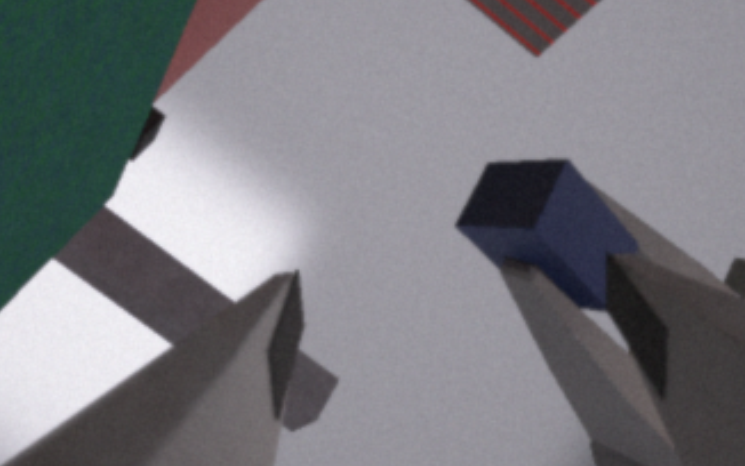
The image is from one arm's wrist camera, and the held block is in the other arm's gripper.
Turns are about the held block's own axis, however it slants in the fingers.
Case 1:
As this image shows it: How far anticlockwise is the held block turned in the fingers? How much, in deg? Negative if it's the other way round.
8
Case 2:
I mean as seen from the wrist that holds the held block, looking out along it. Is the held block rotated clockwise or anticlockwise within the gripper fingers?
clockwise
